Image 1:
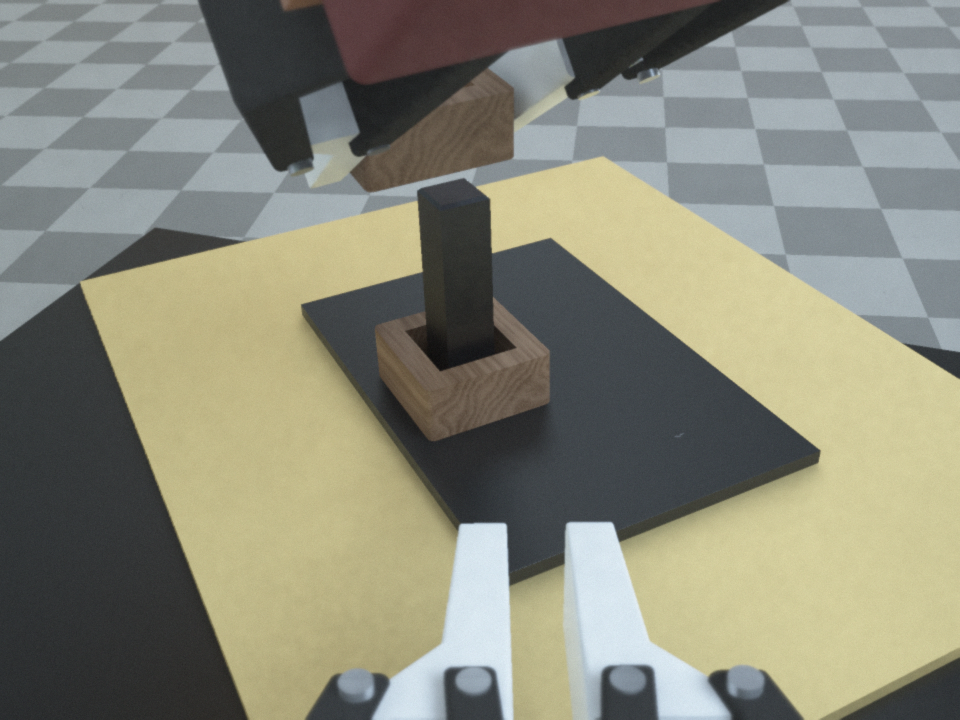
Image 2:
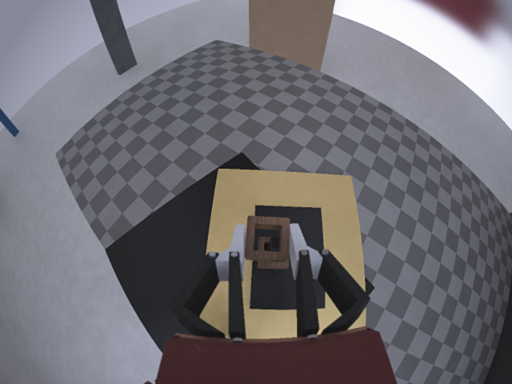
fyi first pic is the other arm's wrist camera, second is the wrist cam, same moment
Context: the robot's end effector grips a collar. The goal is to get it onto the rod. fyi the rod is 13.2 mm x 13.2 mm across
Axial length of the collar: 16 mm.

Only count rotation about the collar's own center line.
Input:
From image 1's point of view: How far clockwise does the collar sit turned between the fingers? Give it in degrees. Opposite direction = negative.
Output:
4
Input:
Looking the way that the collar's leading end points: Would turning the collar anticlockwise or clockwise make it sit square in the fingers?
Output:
Anticlockwise
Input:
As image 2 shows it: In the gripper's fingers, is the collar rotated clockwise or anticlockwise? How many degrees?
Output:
4 deg clockwise
